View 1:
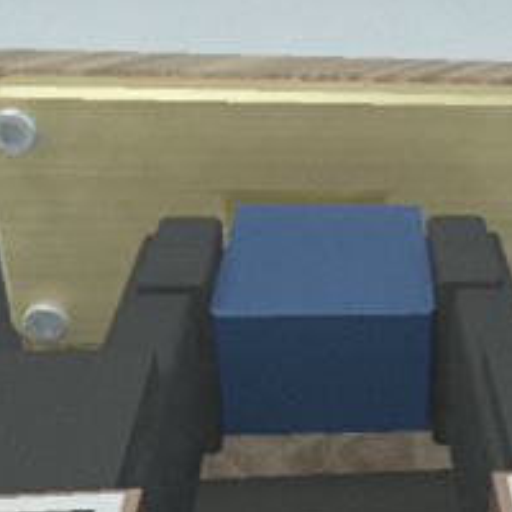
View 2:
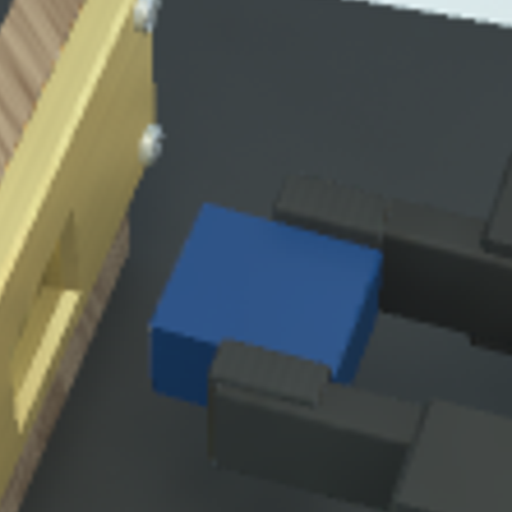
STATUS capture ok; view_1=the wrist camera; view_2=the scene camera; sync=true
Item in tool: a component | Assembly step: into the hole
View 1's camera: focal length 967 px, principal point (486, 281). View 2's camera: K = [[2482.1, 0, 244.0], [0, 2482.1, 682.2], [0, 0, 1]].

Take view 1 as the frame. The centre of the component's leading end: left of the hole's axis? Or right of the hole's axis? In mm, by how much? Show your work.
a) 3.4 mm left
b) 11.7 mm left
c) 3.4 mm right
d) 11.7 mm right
Leading end at (331, 259), hole at (306, 253)
Gap along the axis ≈ 18.8 mm
Pushed straight in, it lands at (331, 200)
Its miss has a component of 23.1 px right
Scale that way ≈ 6.87 px/mm
Offset = 23.1 / 6.87 = 3.4 mm
So: c
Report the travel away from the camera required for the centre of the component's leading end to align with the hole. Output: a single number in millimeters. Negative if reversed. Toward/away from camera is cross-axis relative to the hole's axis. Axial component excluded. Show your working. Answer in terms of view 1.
View 1: leading end at (331, 259), hole at (306, 253)
View 2: leading end at (175, 296), hole at (46, 320)
Let g be the gap along the axis, d the offset away from view 1's camera, and s the offset to the right in view 1
s ≈ 3.4 mm
In view 1 it looks 0.6 mm out along the axis: 0.45 g + 0.89 d - 0.02 s = 0.6
In view 2 it looks 16.9 mm out along the axis: 0.97 g + 0.2 d + 0.15 s = 16.9
Solving: g = 18.7 mm, d = -8.7 mm
So: 8.7
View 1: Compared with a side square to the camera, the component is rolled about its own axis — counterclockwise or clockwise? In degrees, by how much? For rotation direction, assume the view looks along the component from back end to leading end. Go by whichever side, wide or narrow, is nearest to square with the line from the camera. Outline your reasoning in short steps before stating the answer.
Across its leading end, its midline runs from (246, 259) to (414, 259)
Square to the camera, that would run from (246, 254) to (413, 263)
So it's rolled about 3° counterclockwise
So: counterclockwise, 3 deg
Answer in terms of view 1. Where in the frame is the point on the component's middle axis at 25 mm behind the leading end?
(325, 365)
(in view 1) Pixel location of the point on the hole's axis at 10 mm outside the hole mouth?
(305, 285)
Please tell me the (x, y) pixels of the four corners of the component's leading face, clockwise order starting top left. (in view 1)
(242, 206), (415, 207), (412, 307), (249, 309)
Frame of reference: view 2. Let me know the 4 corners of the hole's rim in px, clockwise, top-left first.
(69, 223), (75, 294), (22, 416), (13, 348)
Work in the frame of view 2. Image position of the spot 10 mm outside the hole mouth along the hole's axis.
(110, 337)
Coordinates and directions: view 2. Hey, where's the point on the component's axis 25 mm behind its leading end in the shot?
(343, 344)
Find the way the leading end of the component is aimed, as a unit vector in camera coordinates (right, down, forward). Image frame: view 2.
[-0.95, -0.29, 0.15]
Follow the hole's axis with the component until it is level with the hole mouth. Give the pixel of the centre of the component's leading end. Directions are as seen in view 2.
(51, 264)
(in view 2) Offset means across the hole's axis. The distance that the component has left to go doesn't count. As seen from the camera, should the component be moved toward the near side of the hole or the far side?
far
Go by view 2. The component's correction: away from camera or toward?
Away from the camera.
